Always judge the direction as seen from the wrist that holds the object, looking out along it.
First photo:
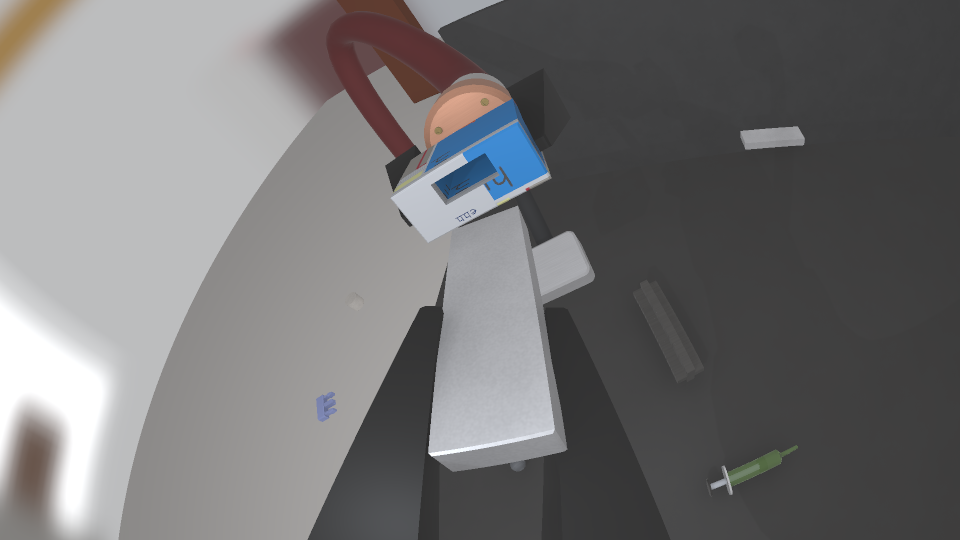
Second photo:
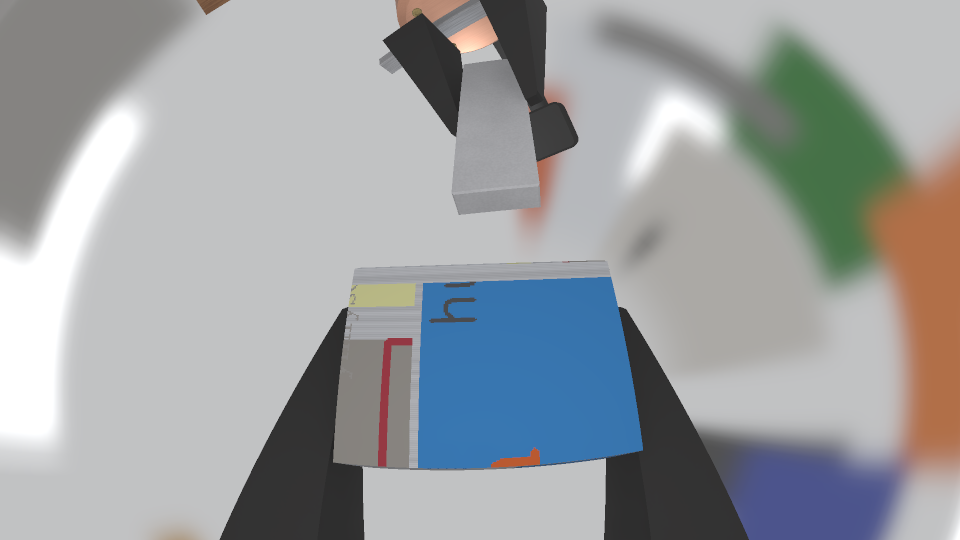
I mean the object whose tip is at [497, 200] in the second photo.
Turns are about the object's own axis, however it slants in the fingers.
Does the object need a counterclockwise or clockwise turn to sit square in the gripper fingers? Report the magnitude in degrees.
Clockwise, 22.6 degrees
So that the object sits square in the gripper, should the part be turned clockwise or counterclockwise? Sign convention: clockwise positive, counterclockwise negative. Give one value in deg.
22.6
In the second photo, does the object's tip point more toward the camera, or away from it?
Toward
